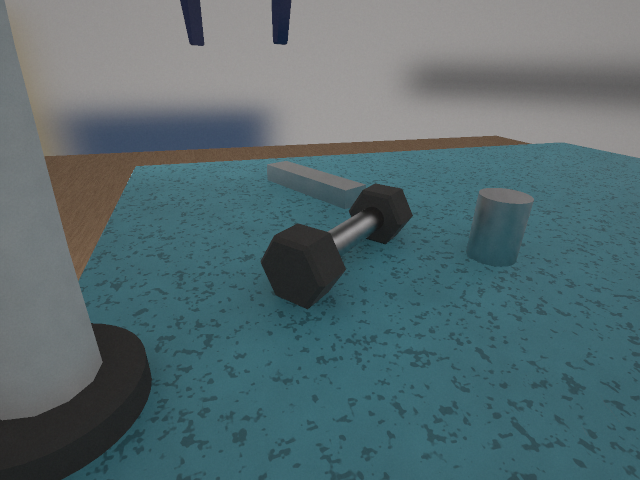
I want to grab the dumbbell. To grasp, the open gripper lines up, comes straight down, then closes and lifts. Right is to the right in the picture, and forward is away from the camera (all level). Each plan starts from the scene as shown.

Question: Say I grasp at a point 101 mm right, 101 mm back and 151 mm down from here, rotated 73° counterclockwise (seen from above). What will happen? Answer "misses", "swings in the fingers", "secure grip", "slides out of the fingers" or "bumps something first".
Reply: bumps something first

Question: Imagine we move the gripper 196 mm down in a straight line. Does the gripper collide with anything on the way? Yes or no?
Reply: Yes

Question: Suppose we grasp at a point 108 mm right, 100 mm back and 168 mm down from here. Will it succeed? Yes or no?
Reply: Yes

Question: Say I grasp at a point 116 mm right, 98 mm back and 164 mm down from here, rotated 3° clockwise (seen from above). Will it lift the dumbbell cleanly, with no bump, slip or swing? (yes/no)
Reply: yes
